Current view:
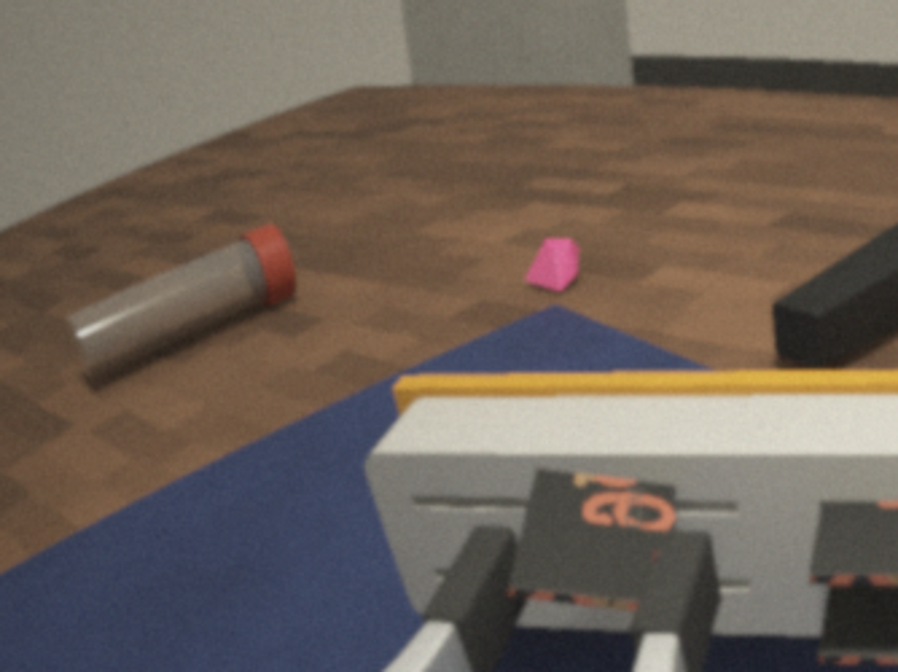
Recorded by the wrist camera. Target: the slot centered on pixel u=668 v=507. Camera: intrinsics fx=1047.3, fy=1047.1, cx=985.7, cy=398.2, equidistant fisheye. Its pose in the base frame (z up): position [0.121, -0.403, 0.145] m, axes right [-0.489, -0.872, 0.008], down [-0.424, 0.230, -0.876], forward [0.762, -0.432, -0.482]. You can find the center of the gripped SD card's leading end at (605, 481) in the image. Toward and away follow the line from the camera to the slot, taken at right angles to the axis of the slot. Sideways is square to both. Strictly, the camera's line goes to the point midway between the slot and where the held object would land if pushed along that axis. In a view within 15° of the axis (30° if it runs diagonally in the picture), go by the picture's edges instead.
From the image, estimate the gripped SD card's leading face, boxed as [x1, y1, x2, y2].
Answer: [535, 467, 675, 495]
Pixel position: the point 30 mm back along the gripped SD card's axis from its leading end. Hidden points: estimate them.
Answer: (591, 593)
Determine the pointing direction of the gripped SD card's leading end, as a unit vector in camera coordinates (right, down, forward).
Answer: [-0.23, -0.47, 0.85]
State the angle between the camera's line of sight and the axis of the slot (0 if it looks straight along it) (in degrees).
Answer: 38°
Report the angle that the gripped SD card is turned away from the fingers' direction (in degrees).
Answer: 12°
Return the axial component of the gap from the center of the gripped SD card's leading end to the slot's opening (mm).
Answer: 3 mm
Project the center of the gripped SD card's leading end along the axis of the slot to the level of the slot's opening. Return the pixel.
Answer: (609, 473)
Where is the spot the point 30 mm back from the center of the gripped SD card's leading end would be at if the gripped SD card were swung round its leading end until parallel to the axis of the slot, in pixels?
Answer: (551, 594)
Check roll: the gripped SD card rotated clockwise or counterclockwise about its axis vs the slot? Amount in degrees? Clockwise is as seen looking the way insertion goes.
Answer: clockwise, 15°
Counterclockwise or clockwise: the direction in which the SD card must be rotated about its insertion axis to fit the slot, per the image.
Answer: counterclockwise
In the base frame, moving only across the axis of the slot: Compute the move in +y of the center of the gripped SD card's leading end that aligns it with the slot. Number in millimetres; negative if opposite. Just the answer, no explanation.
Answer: -8
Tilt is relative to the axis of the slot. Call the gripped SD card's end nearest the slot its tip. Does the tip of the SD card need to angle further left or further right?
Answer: Further right
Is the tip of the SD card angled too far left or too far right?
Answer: Too far left
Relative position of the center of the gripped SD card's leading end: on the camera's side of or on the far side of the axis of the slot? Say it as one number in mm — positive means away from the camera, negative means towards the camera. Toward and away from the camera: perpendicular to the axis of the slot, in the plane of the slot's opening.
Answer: -1
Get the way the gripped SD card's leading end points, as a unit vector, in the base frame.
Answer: [0.96, -0.27, 0.00]
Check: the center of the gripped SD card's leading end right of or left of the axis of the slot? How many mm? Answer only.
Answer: left, 12 mm
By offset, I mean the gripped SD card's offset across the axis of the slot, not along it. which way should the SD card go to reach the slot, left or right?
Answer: right
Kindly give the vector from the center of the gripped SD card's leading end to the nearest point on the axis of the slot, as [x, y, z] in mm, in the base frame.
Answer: [-4.5, -8.5, -6.8]
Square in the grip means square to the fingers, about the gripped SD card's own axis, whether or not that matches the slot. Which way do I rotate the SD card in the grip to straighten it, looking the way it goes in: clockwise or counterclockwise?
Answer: counterclockwise
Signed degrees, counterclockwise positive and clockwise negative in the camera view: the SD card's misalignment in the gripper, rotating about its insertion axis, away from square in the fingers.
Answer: -15°
